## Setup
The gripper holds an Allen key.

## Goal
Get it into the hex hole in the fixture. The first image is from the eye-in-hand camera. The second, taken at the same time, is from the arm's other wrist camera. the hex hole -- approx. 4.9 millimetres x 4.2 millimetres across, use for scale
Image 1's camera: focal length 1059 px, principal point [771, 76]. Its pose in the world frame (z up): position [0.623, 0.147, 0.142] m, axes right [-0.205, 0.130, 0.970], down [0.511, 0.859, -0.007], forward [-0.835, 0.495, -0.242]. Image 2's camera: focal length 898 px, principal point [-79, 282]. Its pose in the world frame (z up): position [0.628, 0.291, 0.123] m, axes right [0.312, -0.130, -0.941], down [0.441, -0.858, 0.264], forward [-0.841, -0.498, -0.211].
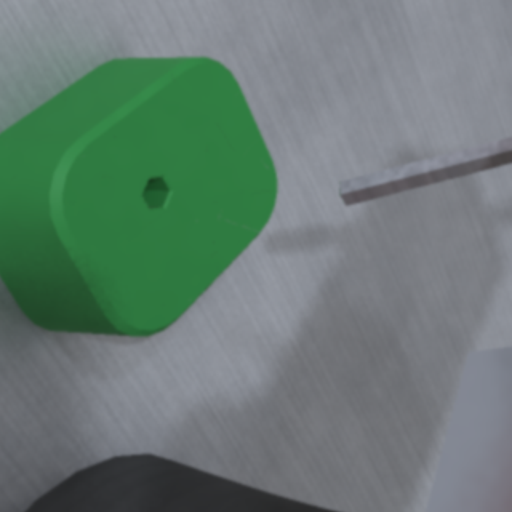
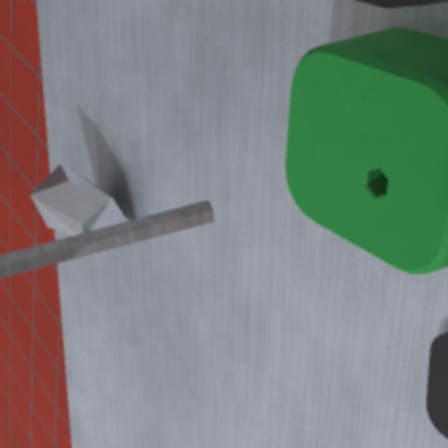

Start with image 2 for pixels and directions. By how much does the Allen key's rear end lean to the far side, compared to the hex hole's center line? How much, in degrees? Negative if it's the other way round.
+17
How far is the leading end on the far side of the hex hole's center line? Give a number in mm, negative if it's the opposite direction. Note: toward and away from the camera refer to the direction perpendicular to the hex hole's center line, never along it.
+1.6
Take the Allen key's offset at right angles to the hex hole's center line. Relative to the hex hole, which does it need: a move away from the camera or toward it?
toward
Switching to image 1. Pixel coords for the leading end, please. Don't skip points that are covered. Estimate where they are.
[345, 193]
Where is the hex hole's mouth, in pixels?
[157, 193]
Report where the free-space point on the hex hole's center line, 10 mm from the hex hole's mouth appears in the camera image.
[217, 194]
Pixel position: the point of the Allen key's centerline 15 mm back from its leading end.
[446, 167]
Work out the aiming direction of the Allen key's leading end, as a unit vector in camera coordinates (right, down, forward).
[-0.96, 0.25, 0.09]
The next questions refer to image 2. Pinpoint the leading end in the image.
[210, 210]
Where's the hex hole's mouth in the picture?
[375, 182]
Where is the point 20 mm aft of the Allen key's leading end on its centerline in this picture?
[82, 244]
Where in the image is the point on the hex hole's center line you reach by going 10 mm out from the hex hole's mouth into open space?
[322, 197]
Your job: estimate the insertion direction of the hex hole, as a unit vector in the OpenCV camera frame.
[0.94, -0.26, 0.21]
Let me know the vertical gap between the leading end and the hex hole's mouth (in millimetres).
28.2
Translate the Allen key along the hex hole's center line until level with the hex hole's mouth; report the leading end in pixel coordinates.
[363, 167]
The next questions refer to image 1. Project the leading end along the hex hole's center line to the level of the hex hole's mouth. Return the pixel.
[176, 189]
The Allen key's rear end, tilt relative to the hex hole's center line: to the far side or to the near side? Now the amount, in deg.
7° to the far side
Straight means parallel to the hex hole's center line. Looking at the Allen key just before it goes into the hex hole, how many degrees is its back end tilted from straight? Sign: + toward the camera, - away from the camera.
-7°
